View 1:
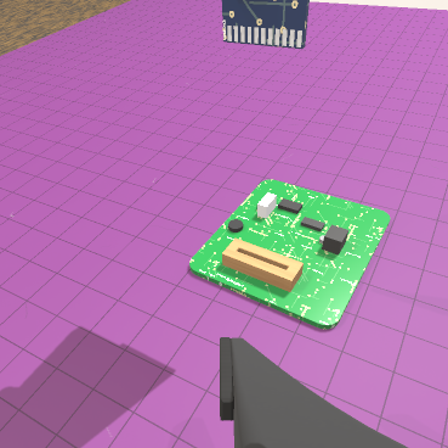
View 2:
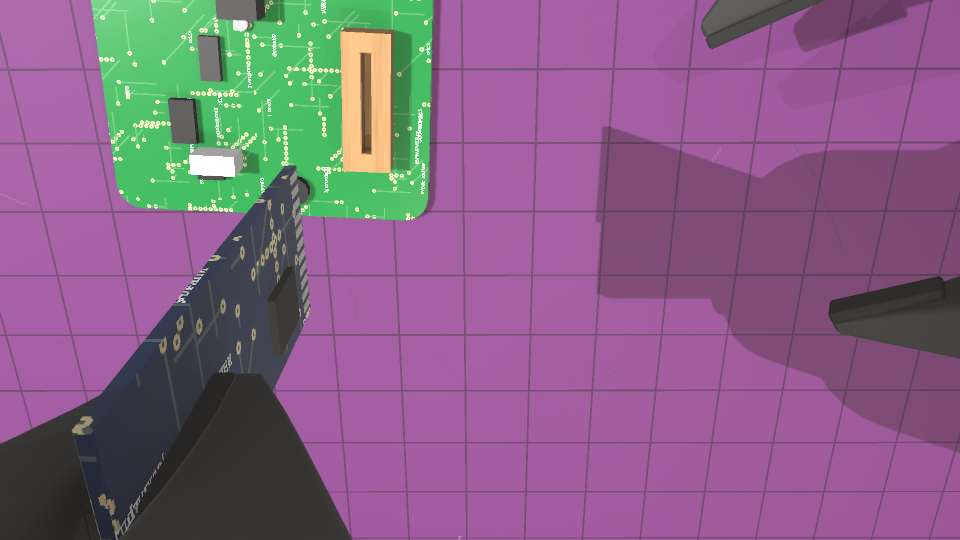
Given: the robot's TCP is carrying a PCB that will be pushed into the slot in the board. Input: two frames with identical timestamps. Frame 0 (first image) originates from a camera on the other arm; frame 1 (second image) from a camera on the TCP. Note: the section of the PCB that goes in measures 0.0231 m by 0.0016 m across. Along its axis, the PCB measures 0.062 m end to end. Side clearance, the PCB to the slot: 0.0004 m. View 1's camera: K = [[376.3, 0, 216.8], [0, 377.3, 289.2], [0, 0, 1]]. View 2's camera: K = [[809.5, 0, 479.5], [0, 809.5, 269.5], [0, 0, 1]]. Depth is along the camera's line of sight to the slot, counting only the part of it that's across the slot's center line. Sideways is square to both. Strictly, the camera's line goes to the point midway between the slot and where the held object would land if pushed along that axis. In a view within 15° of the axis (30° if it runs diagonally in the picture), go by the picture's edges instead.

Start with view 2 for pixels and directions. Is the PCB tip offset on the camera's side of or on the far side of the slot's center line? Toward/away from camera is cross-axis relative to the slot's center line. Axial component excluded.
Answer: Far side
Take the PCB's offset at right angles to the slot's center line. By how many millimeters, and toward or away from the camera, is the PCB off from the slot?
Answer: 1.8 mm away from the camera.
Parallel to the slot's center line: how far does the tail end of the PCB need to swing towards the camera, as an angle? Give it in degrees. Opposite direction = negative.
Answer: 2
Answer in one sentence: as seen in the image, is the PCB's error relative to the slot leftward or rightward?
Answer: Its error is rightward.
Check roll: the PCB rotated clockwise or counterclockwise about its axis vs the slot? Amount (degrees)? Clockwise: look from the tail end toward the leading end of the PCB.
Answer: 3° counterclockwise
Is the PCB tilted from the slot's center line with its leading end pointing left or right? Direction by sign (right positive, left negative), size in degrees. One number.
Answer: 1
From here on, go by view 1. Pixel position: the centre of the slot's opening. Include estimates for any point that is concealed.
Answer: [261, 258]
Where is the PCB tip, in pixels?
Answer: [262, 44]
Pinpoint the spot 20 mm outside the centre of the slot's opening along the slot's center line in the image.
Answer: [263, 221]
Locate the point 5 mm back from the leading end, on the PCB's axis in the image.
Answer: [263, 22]
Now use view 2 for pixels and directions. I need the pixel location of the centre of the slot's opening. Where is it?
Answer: [366, 104]
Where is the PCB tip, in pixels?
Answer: [298, 240]
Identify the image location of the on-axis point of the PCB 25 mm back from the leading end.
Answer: [249, 322]
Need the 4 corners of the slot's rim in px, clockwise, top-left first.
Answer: [360, 53], [370, 53], [371, 154], [361, 153]
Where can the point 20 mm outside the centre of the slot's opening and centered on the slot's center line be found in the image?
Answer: [354, 126]
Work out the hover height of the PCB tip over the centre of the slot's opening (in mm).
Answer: 79.0
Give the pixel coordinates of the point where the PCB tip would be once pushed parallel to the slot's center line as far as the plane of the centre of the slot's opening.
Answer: [366, 113]
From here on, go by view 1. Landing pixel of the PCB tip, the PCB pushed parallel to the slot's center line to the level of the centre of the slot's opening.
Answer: [257, 256]
